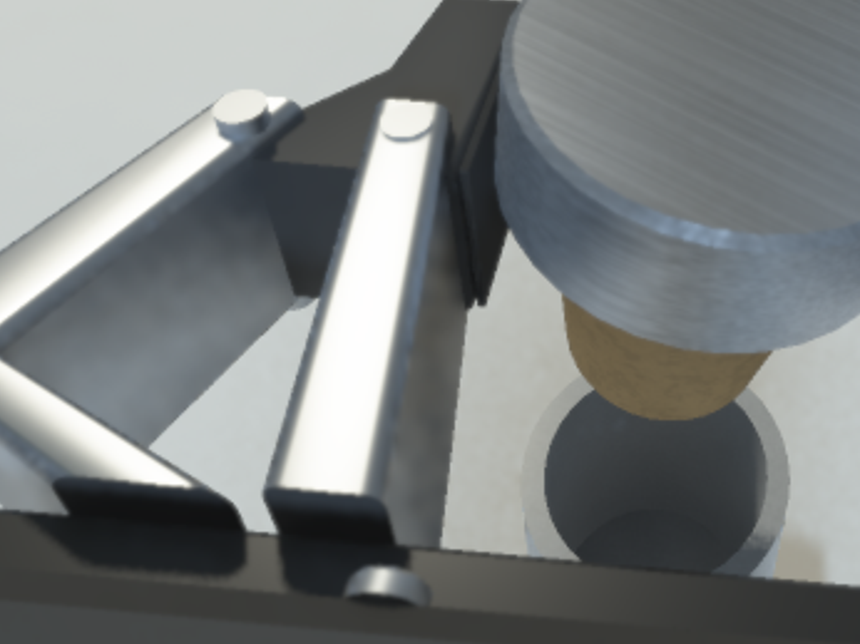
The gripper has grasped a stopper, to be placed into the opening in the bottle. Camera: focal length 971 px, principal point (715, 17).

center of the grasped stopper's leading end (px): (665, 326)
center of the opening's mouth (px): (656, 468)
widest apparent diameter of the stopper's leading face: 198 px
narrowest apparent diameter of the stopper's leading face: 171 px
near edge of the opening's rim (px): (651, 587)
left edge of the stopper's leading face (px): (566, 316)
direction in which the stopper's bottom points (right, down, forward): [-0.18, 0.77, 0.61]
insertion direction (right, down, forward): [-0.06, 0.80, 0.59]
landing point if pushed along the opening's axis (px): (659, 468)
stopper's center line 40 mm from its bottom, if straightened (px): (677, 82)
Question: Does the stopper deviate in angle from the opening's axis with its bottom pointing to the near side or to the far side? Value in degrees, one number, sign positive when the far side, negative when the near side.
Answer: 2
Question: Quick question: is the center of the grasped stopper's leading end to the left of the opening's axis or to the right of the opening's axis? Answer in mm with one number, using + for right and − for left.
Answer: 0.4
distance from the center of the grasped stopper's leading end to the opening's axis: 0.4 mm
